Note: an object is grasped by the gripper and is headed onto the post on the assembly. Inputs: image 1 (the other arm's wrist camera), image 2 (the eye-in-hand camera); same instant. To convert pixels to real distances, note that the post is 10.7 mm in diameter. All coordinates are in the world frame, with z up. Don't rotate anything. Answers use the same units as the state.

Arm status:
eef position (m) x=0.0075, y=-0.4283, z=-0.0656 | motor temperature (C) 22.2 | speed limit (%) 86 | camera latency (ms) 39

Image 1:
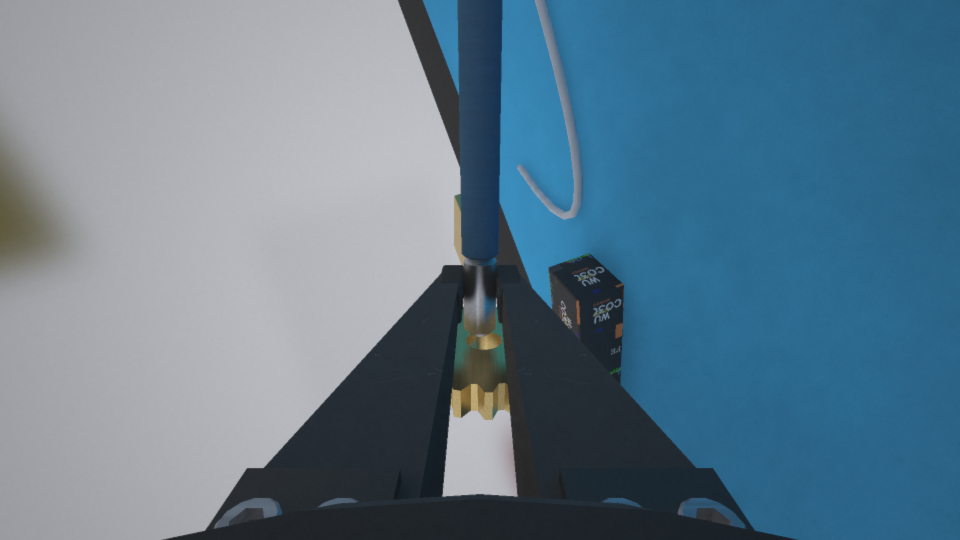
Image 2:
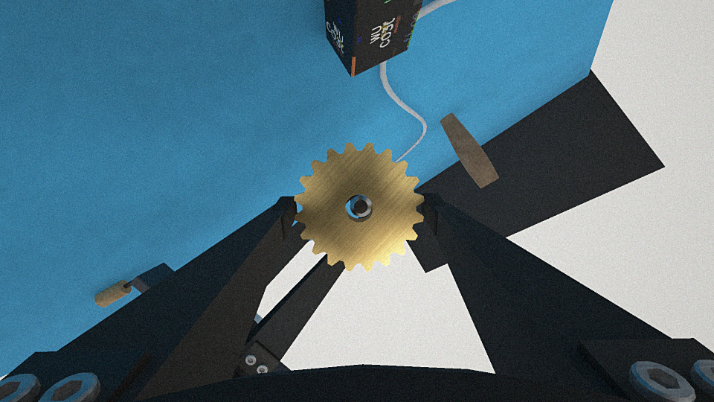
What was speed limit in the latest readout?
86%
